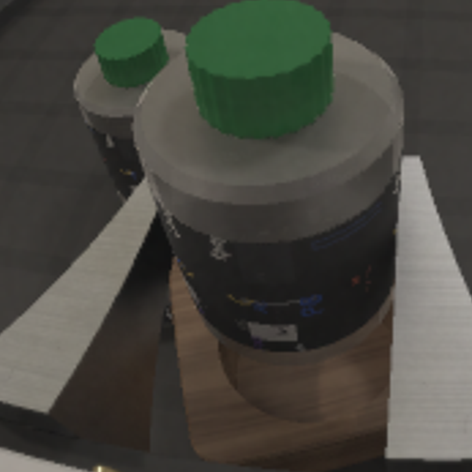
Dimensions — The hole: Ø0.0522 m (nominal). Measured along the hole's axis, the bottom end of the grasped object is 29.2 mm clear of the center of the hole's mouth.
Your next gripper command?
Tilt the grasped object's back end 2 deg left and 2 deg closer to the camera, pivoting on its lower end. Then slide it straight in.
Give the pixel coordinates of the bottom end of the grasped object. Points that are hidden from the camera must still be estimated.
[294, 279]
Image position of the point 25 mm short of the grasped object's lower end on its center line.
[282, 211]
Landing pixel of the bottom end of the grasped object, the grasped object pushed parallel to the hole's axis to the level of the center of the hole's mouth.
[307, 334]
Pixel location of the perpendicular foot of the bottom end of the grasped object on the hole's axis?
[297, 280]
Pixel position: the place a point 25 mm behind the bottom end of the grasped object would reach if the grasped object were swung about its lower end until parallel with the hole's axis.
[279, 215]
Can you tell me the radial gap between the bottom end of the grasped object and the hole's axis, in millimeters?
1
